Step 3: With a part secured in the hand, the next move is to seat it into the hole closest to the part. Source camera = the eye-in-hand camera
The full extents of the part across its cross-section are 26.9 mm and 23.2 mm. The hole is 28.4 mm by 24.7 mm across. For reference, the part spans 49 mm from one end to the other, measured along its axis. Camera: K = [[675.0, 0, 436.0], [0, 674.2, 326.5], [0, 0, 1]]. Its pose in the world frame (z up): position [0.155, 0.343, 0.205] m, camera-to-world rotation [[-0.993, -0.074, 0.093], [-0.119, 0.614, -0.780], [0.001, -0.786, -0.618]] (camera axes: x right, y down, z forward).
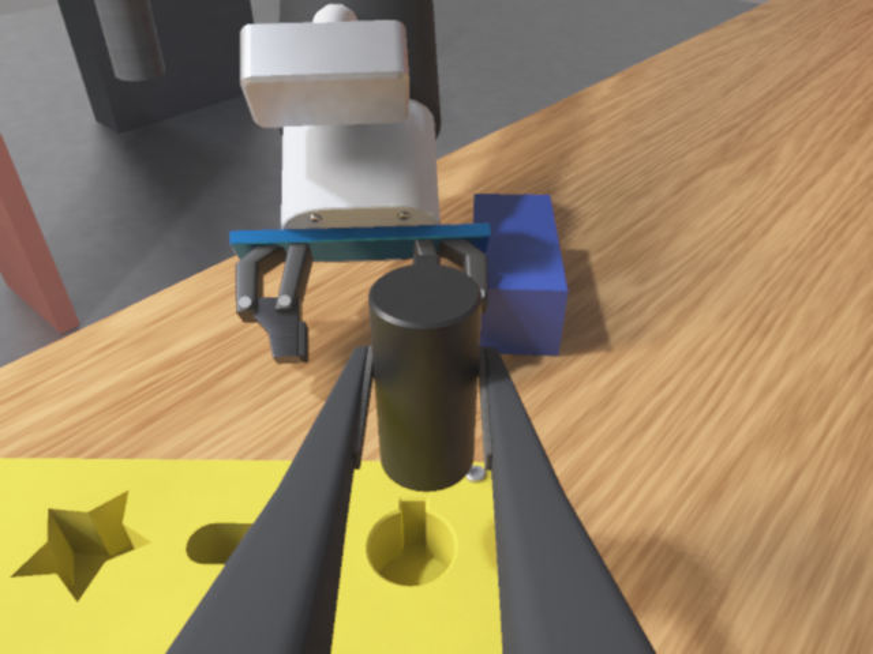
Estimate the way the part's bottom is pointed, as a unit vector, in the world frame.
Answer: [0.00, 0.02, -1.00]
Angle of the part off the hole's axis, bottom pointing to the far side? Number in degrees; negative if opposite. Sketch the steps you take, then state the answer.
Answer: If it were straight, the part would be seen about 41° from end-on
It's seen about 42° from end-on
Its back end leans 42 - 41 = 1° to the far side, so its bottom points to the near side
Answer: -1
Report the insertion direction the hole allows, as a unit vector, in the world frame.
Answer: [0.00, 0.00, -1.00]
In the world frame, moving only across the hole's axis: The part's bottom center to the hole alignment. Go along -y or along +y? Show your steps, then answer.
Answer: Move right ≈ -4.6 mm, along [-0.99, -0.16, 0.00]
Move to the far side ≈ 1.8 mm, along [0.16, -0.99, 0.00]
y: -4.6 × -0.16 + 1.8 × -0.99 = -1.0 mm
Answer: -y
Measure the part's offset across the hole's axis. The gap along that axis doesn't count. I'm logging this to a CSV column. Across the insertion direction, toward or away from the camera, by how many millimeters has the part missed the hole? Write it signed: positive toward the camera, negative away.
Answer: 1.8
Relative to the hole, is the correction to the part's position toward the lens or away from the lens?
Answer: Away from the lens
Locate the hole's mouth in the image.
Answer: [411, 544]
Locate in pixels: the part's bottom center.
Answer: [427, 456]
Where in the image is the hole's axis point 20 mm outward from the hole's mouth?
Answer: [410, 501]
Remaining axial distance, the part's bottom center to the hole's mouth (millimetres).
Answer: 39.4 mm
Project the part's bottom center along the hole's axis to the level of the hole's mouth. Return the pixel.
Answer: [428, 549]
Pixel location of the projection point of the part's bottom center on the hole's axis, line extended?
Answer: [408, 452]
